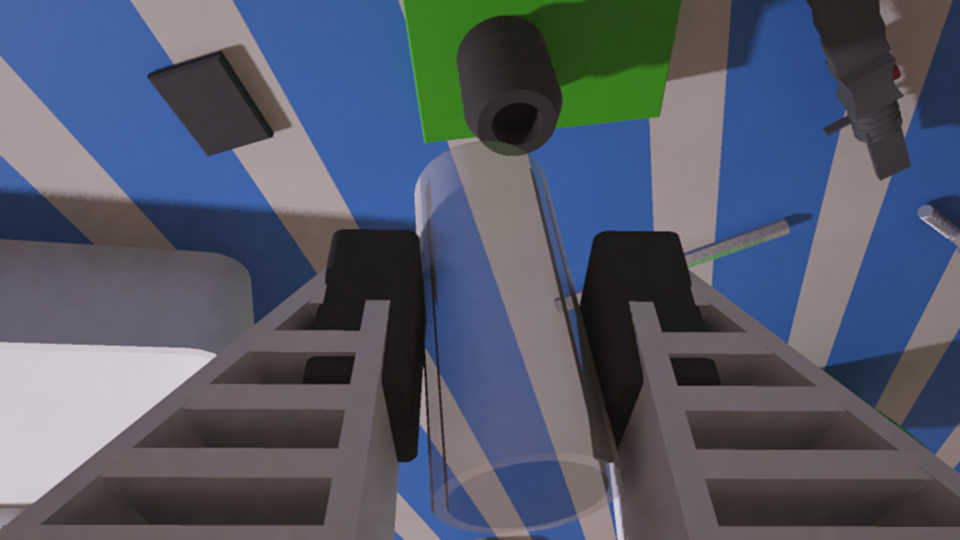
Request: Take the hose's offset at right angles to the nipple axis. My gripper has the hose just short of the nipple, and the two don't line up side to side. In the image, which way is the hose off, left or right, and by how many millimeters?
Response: Left, 7.6 mm
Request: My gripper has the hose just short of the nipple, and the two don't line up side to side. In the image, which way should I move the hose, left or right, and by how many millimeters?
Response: Right, 7.6 mm
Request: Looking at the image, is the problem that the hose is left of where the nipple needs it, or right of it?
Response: It's left of it.
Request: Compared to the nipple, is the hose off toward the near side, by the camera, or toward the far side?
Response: Toward the far side, 2.0 mm.
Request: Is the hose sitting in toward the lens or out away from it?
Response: out
